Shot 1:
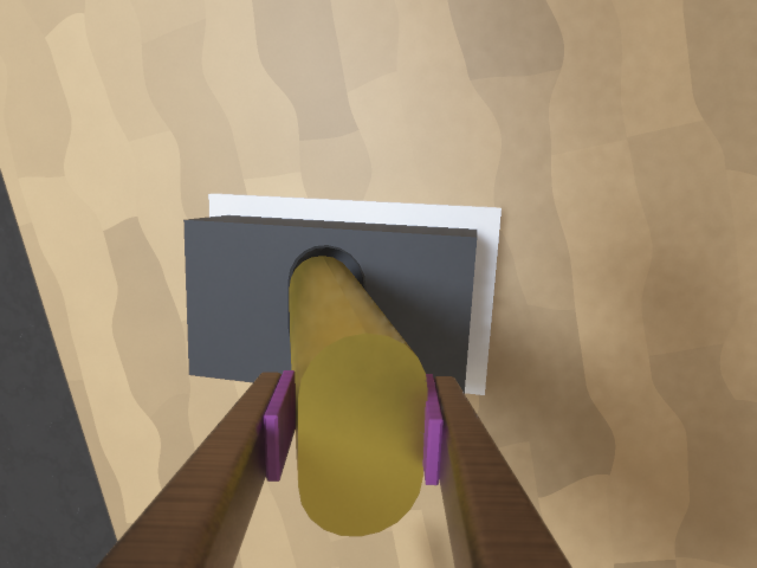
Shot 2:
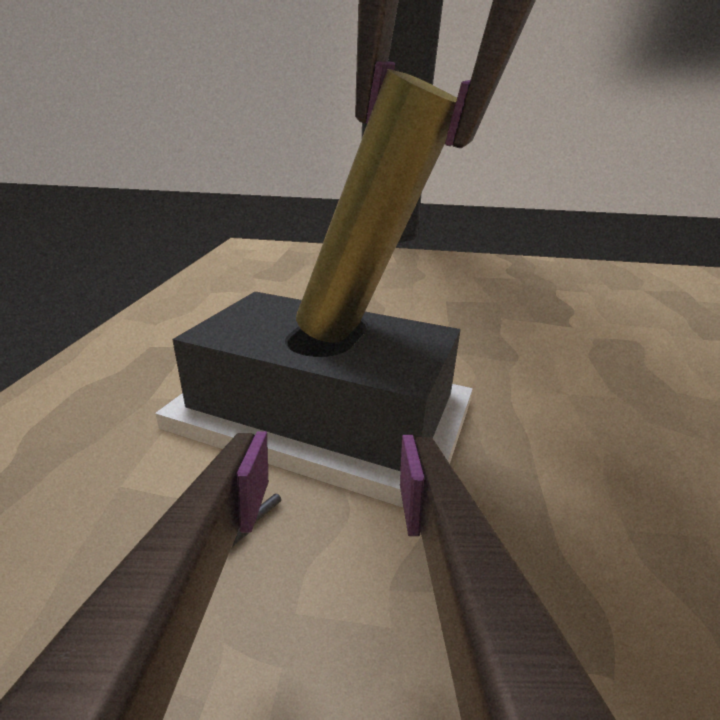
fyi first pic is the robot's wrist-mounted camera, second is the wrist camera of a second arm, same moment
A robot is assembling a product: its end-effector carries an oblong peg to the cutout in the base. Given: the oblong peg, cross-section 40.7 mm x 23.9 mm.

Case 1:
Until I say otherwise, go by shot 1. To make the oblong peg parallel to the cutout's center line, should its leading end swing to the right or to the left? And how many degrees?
Right, 22°

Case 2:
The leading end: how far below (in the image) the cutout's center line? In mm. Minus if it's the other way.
-1

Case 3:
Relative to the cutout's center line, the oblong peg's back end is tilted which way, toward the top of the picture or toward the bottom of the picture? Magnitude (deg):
Down, 1°

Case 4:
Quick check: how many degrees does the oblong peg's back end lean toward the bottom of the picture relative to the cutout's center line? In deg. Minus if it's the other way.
1
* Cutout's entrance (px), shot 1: [325, 306]
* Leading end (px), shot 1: [321, 310]
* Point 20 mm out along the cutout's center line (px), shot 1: [309, 319]
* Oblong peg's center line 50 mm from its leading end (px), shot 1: [336, 354]
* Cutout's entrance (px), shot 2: [328, 332]
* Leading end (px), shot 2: [330, 317]
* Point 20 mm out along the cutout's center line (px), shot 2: [328, 291]
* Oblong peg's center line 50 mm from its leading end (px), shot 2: [372, 217]
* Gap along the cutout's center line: 7 mm
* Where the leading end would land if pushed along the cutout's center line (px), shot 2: [330, 332]
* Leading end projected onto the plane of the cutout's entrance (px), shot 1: [327, 305]

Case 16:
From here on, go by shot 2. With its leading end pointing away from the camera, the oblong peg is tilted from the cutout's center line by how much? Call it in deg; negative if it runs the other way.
9

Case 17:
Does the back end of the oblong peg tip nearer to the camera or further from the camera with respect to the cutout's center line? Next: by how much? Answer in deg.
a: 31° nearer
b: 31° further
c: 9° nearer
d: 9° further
c

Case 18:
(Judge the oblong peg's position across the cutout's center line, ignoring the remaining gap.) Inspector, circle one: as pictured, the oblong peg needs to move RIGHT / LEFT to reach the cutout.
Left

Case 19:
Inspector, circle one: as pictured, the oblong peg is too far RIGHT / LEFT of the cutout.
Right
